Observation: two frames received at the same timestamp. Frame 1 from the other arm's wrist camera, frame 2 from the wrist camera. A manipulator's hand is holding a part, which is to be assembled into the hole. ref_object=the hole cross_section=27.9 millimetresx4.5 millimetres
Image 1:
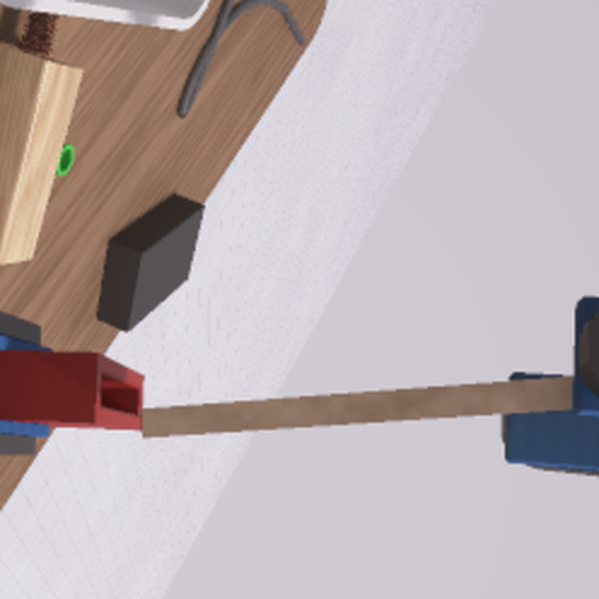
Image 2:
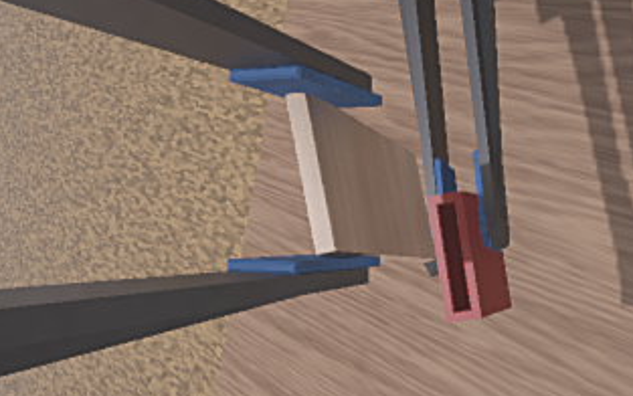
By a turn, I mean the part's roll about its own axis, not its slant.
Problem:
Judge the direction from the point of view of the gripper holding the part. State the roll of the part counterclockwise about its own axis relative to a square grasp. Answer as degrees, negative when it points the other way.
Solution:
13.9
